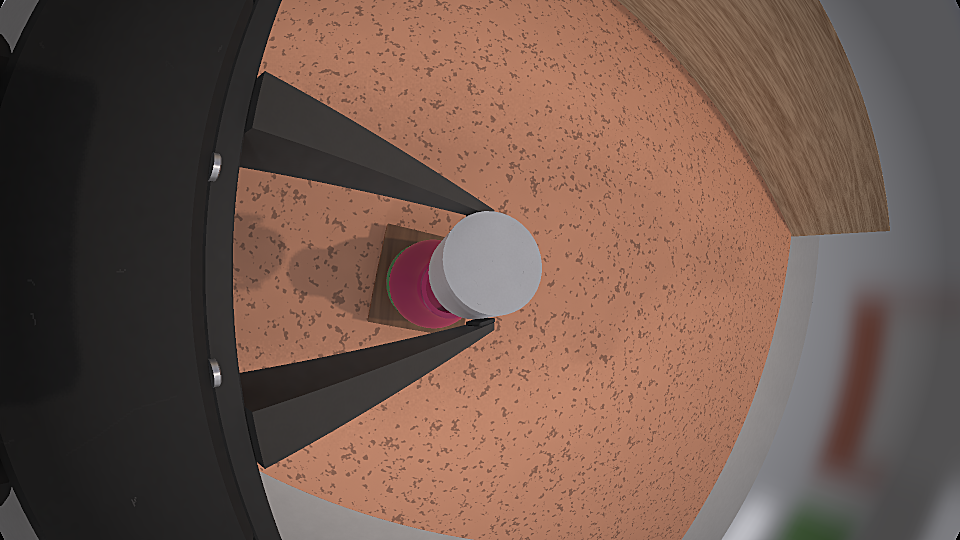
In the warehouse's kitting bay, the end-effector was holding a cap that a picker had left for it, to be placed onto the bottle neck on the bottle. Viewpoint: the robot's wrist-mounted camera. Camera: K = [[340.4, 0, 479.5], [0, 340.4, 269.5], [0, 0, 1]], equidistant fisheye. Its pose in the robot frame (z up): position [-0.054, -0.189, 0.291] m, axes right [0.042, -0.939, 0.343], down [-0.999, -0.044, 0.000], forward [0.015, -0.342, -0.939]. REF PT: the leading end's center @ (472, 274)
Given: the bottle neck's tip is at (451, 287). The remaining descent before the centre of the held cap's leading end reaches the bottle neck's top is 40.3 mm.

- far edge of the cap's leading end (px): (513, 278)
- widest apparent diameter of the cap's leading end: 89 px
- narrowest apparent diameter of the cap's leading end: 83 px
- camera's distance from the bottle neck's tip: 20.2 cm
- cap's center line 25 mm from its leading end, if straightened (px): (492, 274)
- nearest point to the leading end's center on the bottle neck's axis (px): (473, 291)
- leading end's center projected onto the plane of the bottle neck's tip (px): (450, 273)
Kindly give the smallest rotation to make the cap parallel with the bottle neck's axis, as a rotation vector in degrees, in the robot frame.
[1, -11, 0]
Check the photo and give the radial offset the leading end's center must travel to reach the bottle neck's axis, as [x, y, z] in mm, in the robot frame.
[-8.2, -0.8, 0.0]
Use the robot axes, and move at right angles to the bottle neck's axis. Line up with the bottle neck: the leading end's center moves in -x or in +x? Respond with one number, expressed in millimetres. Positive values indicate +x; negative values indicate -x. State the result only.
-8
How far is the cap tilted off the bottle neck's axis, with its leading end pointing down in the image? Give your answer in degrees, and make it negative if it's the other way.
11
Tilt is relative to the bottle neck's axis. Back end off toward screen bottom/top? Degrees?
Toward screen top, 11°
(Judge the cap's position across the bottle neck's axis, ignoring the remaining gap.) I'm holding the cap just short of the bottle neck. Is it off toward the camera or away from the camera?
It's off toward the camera.
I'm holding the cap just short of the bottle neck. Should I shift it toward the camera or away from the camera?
I should shift it away from the camera.
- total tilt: 11°
